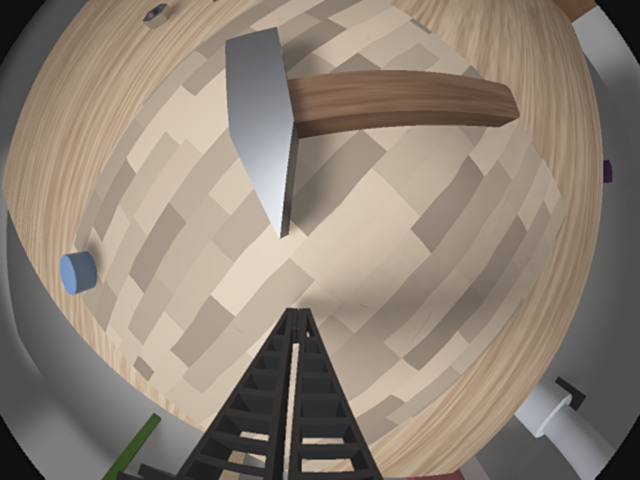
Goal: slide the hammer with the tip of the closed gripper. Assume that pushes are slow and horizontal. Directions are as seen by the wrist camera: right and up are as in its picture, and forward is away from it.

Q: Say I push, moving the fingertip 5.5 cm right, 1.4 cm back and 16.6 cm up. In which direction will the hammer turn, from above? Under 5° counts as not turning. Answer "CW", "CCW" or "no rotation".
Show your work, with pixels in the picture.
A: The push goes from [298, 316] to [386, 51].
In the picture, it goes mostly up.
The center of mass is at [276, 104]. Projected to the push's height, it's at [279, 112].
The push's line passes right of the center of mass.
Pushing up, right of the center of mass, turns it counterclockwise.
Answer: CCW
